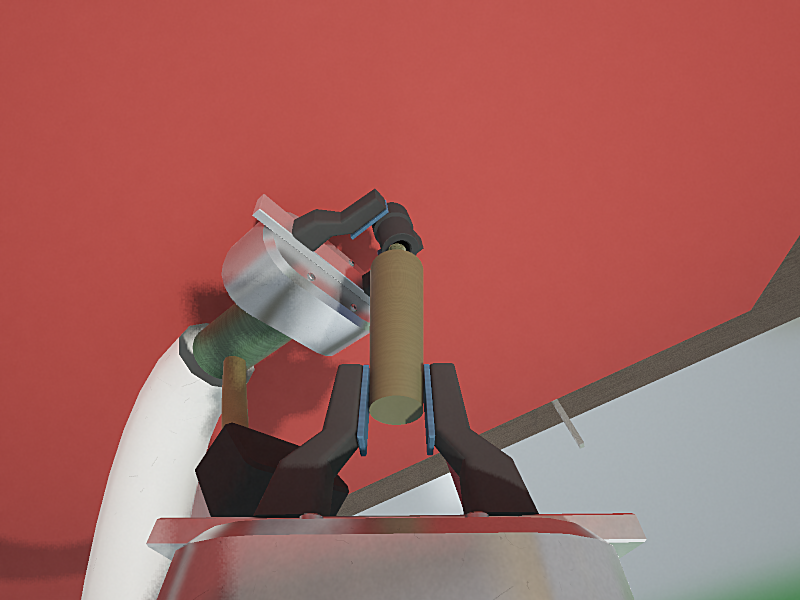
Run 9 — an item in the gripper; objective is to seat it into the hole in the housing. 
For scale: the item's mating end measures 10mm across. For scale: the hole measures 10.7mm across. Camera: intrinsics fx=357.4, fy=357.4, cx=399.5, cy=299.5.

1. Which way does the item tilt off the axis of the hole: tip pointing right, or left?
Right

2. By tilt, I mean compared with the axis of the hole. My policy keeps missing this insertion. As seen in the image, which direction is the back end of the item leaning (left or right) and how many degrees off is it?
Left, 10 degrees

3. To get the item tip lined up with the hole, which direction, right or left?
Right

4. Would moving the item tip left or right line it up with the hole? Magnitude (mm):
2 mm right

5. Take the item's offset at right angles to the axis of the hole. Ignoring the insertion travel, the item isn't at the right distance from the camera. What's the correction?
Move it farther from the camera.

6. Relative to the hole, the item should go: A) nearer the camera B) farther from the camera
B
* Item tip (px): (396, 251)
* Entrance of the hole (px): (400, 250)
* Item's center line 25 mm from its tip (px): (396, 281)
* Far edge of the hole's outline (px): (403, 257)
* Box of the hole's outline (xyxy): [390, 241, 410, 258]
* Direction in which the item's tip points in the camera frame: [0.00, -0.67, 0.75]
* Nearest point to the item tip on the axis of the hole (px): (401, 252)
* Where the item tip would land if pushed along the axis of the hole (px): (396, 248)
